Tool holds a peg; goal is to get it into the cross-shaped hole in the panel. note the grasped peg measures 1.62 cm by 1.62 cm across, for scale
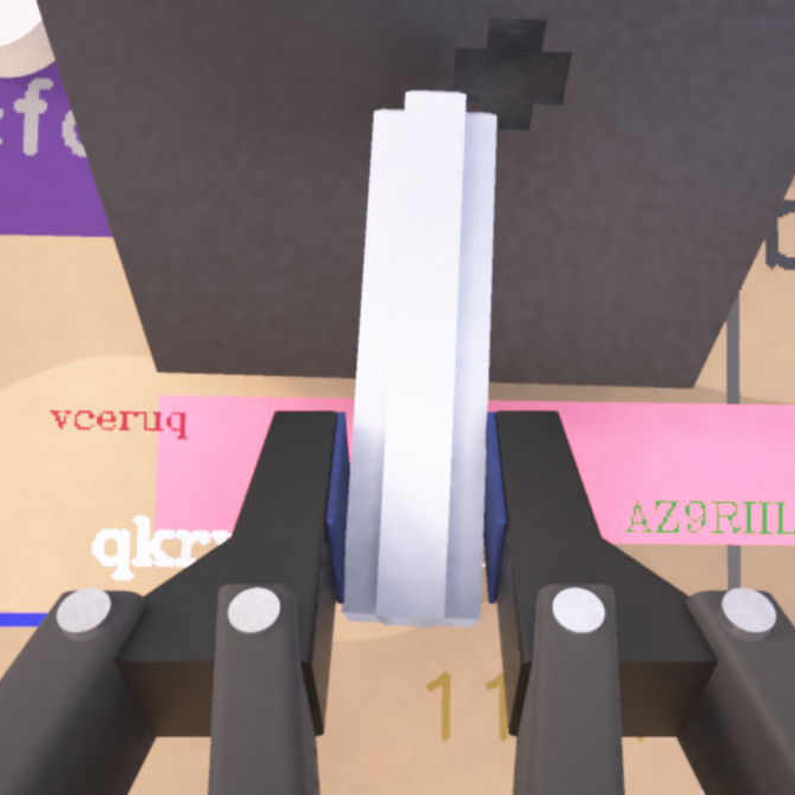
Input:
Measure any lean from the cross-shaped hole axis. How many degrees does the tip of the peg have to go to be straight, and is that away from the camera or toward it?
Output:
27°, away from the camera
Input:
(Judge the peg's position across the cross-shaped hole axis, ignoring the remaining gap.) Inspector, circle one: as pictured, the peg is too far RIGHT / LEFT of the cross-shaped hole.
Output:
Left
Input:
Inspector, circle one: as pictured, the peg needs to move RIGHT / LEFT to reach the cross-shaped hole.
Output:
Right
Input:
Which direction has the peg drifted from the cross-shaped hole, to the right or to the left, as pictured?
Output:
It has drifted to the left.
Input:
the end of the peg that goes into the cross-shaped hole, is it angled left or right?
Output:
right
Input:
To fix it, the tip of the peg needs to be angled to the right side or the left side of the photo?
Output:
It needs to be angled to the left side.
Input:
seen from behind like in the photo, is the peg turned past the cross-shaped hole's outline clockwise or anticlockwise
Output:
anticlockwise
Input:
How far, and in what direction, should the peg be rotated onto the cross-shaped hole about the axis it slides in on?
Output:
2 degrees clockwise
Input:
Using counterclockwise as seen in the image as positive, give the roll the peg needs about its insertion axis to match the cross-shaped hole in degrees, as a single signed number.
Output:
-2
